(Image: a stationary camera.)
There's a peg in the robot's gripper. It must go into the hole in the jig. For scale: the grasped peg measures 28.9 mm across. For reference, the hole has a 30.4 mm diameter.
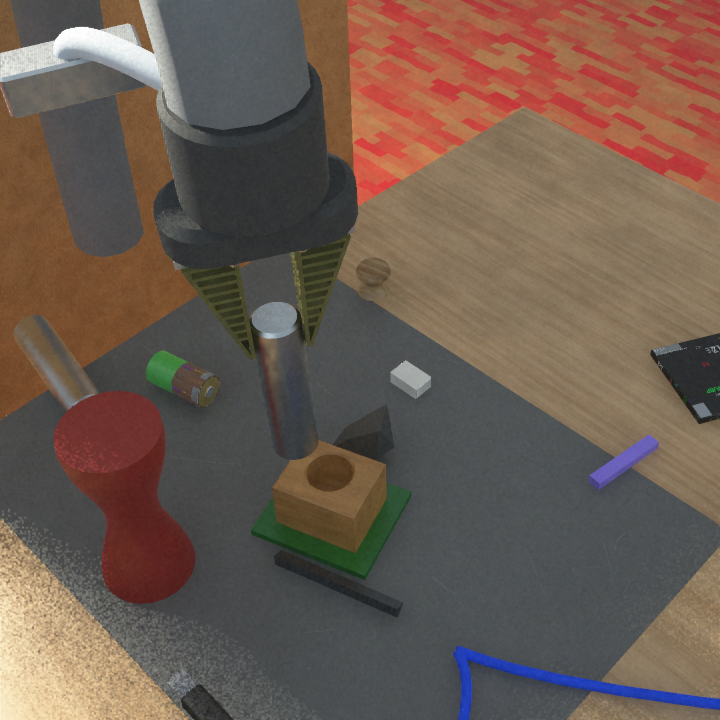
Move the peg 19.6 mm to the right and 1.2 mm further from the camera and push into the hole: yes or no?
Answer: No. Swing the peg's top 2 degrees to the right, pivoting on its lower end. Then make that move, and guide it straight in.
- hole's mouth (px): [329, 471]
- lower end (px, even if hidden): [295, 443]
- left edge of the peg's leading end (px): [276, 445]
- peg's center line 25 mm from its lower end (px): [291, 417]
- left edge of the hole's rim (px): [306, 473]
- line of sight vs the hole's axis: 38 degrees
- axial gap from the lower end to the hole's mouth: 32.4 mm
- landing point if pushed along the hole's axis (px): [299, 475]
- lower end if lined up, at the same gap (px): [327, 439]
